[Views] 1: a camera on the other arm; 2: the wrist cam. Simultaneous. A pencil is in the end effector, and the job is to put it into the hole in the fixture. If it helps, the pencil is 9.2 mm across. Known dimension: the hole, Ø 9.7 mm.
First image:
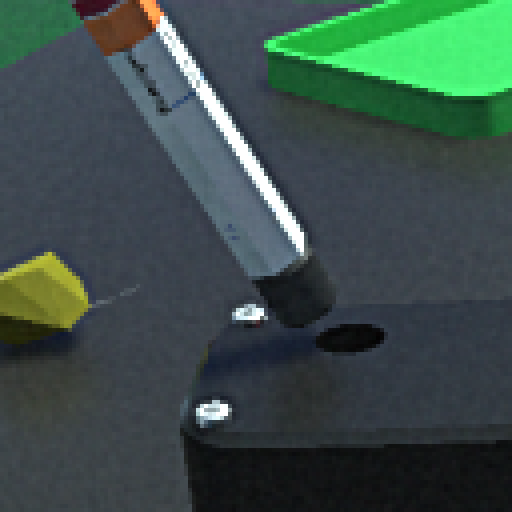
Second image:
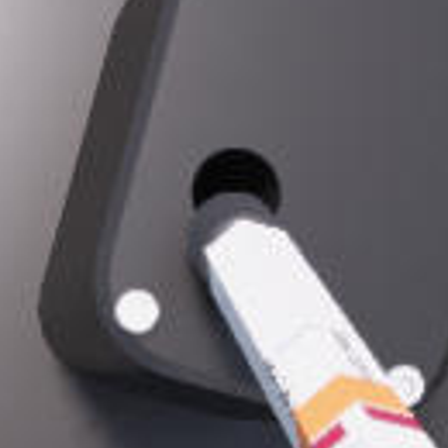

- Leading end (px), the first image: (312, 310)
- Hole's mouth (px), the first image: (350, 338)
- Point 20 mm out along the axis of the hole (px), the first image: (336, 200)
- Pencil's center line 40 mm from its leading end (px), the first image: (156, 71)
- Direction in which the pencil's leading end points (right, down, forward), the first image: [0.48, 0.80, 0.36]
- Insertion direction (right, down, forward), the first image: [0.08, 0.95, 0.31]
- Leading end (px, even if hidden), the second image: (229, 231)
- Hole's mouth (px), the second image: (236, 193)
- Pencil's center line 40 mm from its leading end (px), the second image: (328, 394)
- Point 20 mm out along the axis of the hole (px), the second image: (281, 167)
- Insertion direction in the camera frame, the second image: [-0.02, 0.16, 0.99]
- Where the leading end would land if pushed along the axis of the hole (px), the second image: (221, 235)
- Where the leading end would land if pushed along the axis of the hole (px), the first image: (315, 338)
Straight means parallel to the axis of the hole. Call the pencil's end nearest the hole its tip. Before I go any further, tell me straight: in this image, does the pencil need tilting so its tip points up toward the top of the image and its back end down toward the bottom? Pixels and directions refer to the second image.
No
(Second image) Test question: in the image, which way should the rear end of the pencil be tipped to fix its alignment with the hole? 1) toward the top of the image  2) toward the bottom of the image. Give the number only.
1
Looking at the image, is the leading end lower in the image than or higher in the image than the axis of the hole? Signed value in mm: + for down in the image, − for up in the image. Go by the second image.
4.5
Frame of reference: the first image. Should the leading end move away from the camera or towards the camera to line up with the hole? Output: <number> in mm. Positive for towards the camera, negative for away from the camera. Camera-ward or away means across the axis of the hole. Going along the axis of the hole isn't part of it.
1.2
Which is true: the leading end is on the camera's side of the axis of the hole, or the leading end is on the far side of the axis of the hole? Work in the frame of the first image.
Far side
